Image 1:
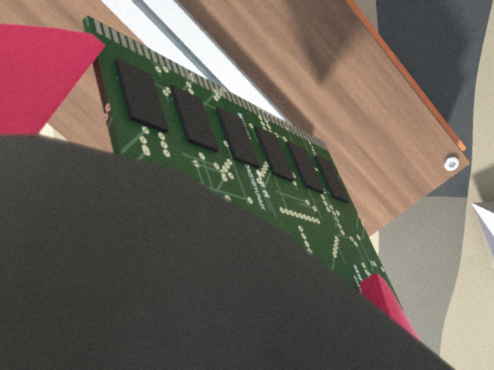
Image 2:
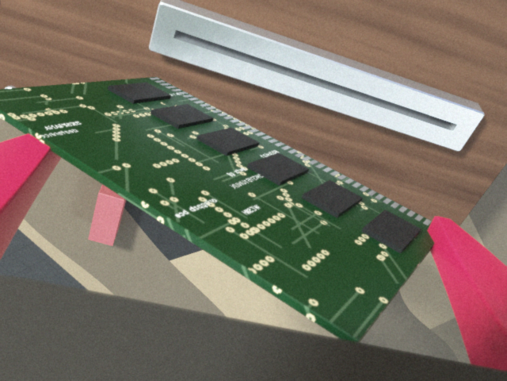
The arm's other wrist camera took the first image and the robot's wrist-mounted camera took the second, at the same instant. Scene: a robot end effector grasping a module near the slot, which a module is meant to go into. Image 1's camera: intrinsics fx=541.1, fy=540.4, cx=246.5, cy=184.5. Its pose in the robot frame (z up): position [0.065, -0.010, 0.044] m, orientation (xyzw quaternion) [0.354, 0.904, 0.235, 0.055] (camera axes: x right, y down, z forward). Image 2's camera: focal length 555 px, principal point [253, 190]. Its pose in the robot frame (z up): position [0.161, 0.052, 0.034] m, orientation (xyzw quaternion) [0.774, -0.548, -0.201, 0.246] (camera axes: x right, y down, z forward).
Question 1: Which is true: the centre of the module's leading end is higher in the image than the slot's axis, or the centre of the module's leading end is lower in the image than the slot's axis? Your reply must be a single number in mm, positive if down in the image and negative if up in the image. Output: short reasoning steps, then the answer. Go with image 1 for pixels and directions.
Leading end at [232, 95], slot at [190, 56]
Gap along the axis ≈ 29.6 mm
Pushed straight in, it lands at [228, 63]
Its miss has a component of 8.2 px down in the image
Scale that way ≈ 3.37 px/mm
Offset = 8.2 / 3.37 = 2.4 mm
Answer: 2.4
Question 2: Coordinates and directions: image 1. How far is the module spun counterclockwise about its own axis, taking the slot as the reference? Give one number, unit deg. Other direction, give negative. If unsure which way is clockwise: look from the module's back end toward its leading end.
4
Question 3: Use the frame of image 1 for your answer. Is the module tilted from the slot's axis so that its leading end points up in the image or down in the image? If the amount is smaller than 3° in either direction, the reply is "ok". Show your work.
Leading end at [232, 95]
30 mm back along its center line: [272, 197]
If it were straight, that would be at [239, 143]
The difference has a component of 66.0 px down in the image
At about 4.27 px/mm, that's 66.0 / 4.27 = 15.5 mm
Its back end leans asin(15.5 / 30) = 31° that way, so its leading end points up in the image
Answer: Up
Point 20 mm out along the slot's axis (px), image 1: [188, 75]
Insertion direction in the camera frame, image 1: [-0.07, -0.46, 0.88]
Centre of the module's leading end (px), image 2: [284, 146]
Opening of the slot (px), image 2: [321, 83]
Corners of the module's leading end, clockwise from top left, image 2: [162, 79], [437, 223], [434, 229], [161, 84]
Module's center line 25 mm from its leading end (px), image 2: [230, 164]
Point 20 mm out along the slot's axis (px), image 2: [325, 117]
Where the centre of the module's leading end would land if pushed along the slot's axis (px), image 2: [283, 92]
